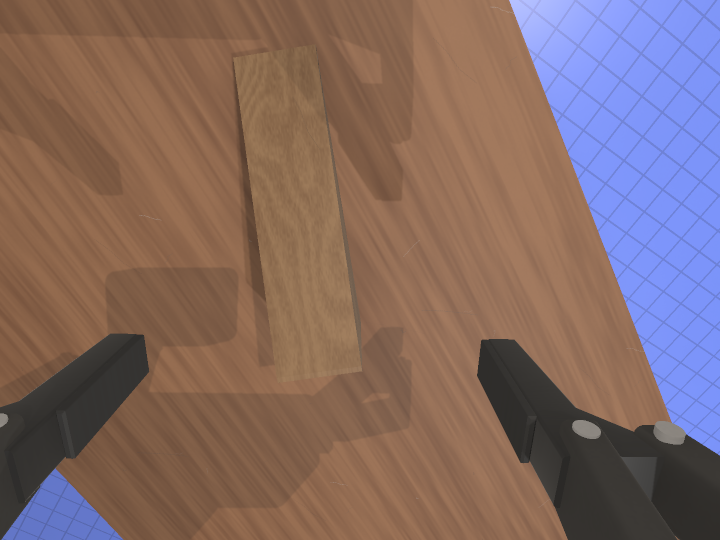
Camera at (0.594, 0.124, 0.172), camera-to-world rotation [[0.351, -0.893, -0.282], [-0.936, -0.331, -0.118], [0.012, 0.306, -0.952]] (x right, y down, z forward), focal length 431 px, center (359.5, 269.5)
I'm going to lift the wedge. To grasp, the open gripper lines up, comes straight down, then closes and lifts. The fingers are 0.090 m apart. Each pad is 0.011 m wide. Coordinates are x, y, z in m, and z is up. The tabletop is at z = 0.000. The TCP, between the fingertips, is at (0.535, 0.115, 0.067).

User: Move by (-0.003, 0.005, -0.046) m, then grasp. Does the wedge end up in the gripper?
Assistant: Yes.

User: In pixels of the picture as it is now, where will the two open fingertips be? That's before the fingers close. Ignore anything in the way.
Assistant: (190, 295) and (430, 299)
